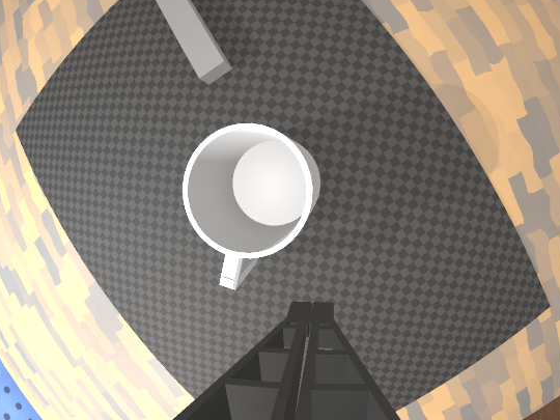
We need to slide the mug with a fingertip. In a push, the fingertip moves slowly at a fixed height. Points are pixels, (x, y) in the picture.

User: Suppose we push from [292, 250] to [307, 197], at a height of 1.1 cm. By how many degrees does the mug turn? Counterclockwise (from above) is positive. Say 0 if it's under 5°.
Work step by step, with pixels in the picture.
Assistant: In the picture, it goes mostly up.
The center of mass is at [262, 193]. Projected to the push's height, it's at [269, 190].
The push's line passes right of the center of mass.
Pushing up, right of the center of mass, turns it counterclockwise.
Answer: 18
